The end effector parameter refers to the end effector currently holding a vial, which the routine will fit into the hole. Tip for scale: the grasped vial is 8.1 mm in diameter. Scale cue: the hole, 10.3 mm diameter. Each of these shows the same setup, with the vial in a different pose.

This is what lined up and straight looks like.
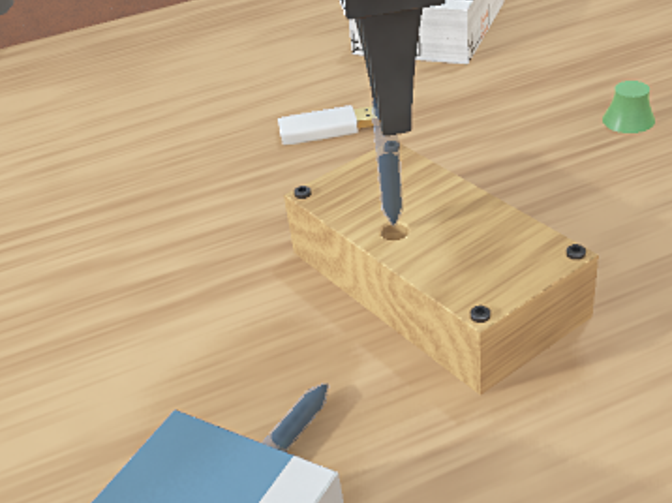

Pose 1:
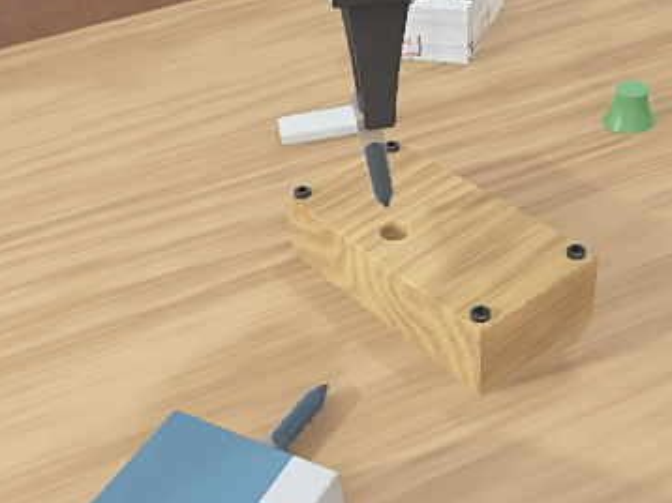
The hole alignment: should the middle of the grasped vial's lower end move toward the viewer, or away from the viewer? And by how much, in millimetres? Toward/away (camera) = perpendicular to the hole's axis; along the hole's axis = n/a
5 mm toward
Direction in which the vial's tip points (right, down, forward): [0.16, 0.61, 0.77]

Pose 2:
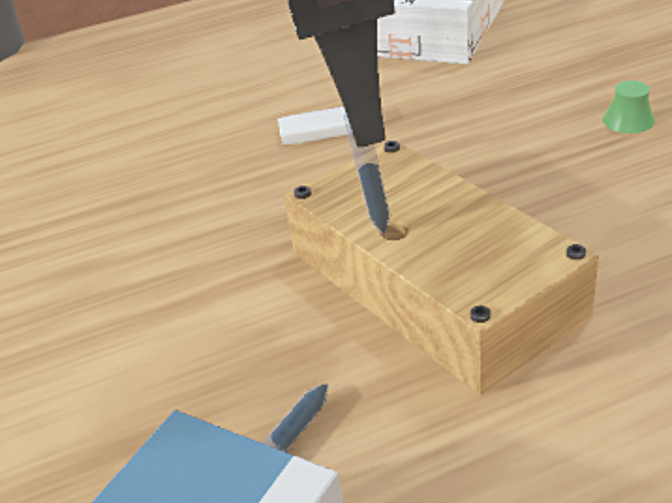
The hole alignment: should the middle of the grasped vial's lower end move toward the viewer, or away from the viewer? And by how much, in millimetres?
1 mm away
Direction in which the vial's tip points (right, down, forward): [0.20, 0.73, 0.66]

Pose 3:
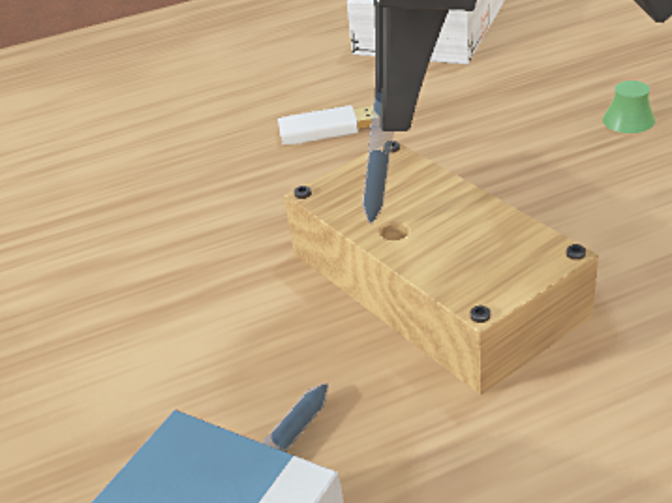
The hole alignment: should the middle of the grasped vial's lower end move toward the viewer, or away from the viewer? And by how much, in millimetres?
3 mm toward
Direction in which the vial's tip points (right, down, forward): [-0.11, 0.77, 0.62]

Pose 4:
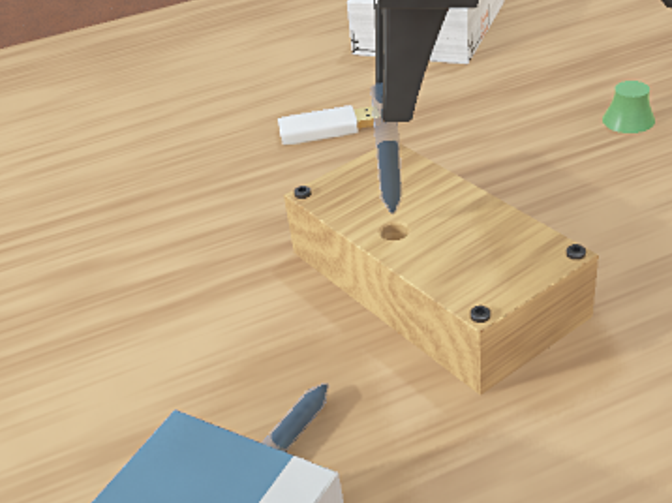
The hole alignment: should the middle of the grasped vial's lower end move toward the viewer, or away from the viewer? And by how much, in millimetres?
0 mm
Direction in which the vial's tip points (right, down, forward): [0.08, 0.74, 0.66]

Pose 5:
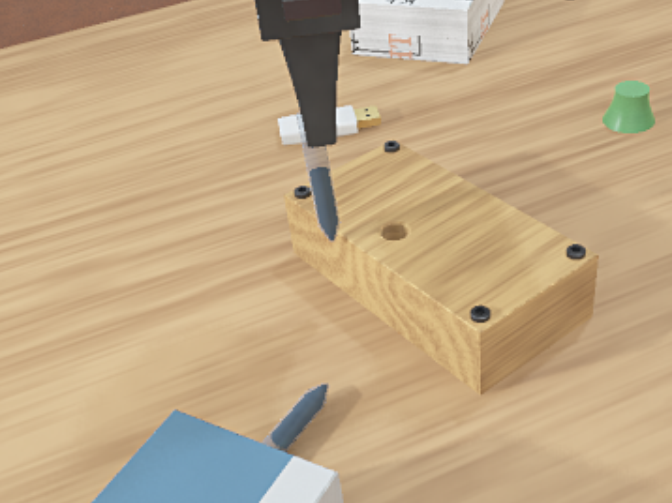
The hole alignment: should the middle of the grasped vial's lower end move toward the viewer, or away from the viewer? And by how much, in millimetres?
2 mm away
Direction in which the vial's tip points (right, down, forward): [0.14, 0.82, 0.56]
